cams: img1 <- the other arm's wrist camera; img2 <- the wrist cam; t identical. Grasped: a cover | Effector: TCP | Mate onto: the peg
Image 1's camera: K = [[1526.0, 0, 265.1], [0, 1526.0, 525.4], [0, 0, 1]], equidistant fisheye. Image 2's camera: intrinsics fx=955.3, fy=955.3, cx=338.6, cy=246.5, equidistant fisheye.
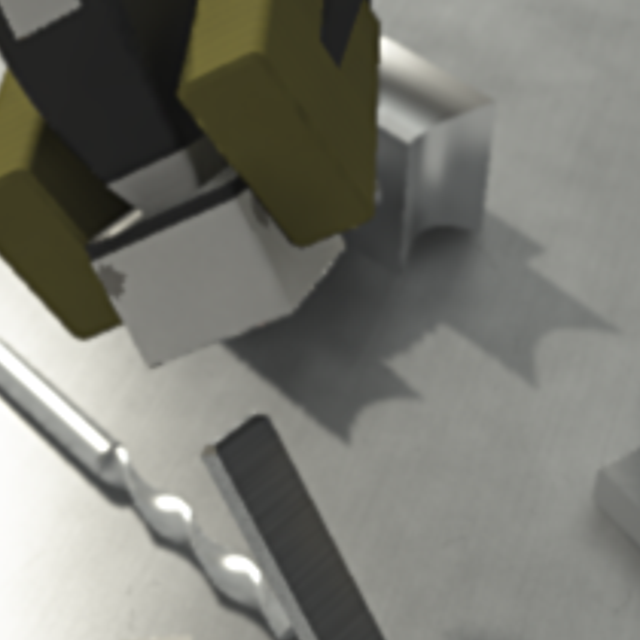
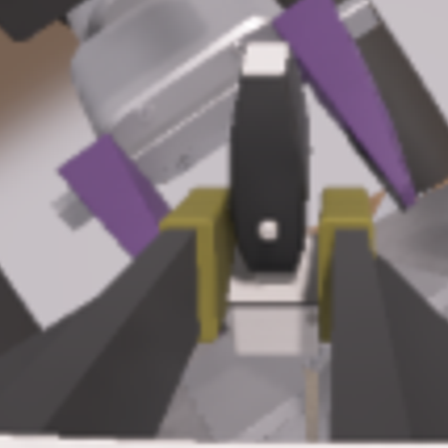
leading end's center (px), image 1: (250, 306)
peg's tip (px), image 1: (231, 429)
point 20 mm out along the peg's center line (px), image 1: (116, 214)
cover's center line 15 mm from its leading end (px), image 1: (165, 137)
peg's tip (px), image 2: (320, 356)
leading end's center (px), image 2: (280, 318)
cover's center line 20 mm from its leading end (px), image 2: (273, 214)
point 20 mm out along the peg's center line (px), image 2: (319, 259)
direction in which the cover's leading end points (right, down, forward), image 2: [0.01, 0.80, 0.60]
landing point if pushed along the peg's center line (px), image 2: (282, 358)
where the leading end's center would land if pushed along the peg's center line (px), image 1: (299, 401)
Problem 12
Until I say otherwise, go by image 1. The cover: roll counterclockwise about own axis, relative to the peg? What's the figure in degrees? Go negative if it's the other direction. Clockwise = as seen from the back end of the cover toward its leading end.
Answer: 31
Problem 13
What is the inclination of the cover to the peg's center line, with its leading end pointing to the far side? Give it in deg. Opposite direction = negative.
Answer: -1
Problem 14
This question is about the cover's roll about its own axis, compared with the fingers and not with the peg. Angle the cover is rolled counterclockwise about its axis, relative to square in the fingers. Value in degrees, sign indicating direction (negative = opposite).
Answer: 0
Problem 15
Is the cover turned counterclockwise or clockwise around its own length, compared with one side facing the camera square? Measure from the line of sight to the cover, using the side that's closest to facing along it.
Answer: clockwise
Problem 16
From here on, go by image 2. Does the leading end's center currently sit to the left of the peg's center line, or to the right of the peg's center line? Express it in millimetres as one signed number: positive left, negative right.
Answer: 6.4
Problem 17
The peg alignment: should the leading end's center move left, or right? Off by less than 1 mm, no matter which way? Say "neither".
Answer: right
